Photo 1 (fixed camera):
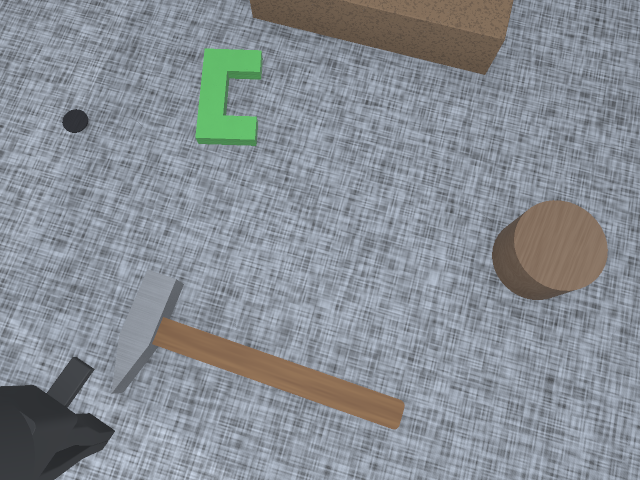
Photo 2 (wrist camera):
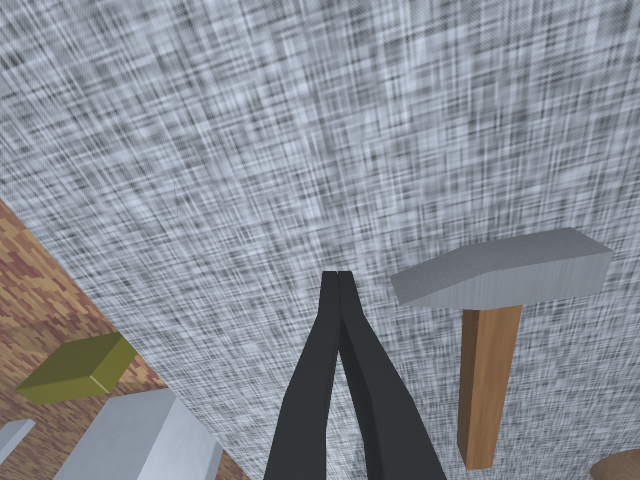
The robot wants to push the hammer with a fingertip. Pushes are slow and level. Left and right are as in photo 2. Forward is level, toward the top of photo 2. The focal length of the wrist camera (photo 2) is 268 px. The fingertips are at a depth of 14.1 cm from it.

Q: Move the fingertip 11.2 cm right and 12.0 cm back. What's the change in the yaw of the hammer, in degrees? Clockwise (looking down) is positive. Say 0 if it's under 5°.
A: -11
